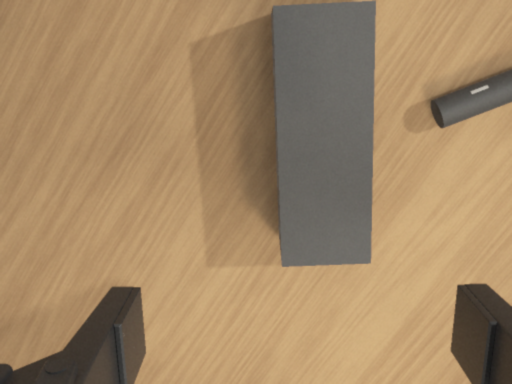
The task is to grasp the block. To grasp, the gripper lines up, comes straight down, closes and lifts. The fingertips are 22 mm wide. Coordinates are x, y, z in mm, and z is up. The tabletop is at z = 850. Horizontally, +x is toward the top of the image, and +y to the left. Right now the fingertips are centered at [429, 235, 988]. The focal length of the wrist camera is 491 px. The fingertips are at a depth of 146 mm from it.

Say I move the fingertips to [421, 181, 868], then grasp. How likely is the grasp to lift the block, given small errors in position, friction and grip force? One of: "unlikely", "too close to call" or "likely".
unlikely

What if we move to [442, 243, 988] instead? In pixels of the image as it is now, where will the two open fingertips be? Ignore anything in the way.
[113, 281] and [429, 279]

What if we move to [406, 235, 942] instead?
[174, 310] and [403, 308]

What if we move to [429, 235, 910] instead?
[183, 230] and [387, 228]

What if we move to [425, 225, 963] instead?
[190, 294] and [454, 292]
